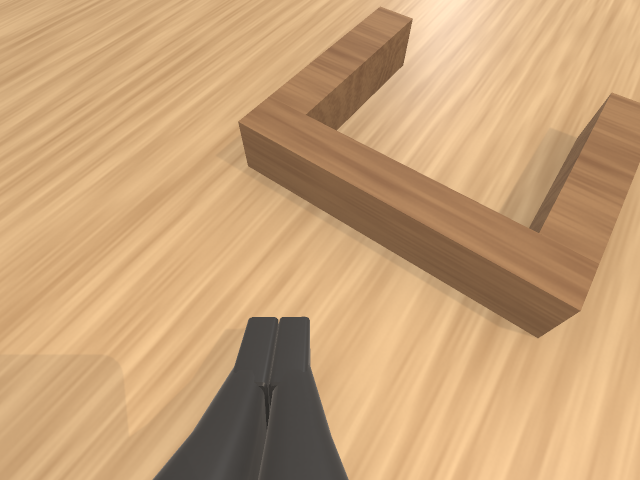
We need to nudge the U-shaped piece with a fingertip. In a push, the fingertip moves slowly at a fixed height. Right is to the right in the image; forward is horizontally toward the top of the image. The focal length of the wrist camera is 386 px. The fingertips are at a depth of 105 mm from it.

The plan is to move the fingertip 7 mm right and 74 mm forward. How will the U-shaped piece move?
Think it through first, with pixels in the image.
The push goes from [280, 344] to [309, 148].
In the image, it goes mostly up.
The center of mass is at [428, 158].
The push's line passes left of the center of mass.
Pushing up, left of the center of mass, turns it clockwise.
Answer: It slides, and turns clockwise by about 15° (seen from above).
